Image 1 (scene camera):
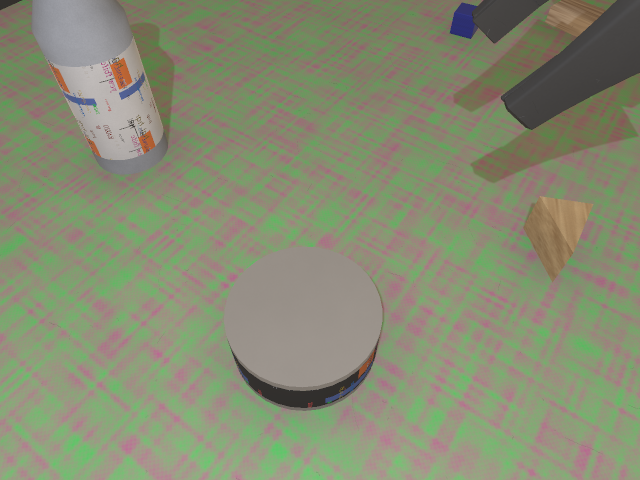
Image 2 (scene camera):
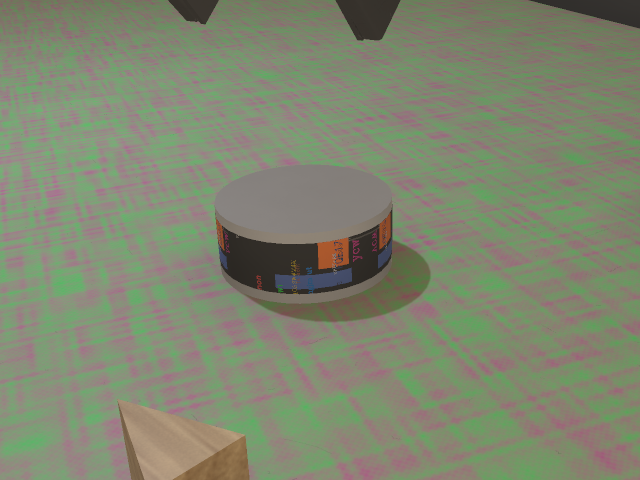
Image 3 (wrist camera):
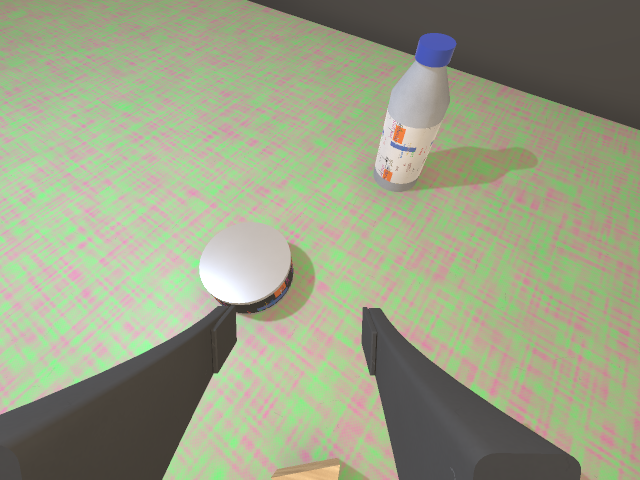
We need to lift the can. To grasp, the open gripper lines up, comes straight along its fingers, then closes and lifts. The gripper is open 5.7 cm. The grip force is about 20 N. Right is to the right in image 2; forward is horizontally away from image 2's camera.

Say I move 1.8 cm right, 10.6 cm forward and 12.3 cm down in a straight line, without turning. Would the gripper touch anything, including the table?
Yes

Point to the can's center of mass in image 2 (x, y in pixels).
[304, 228]
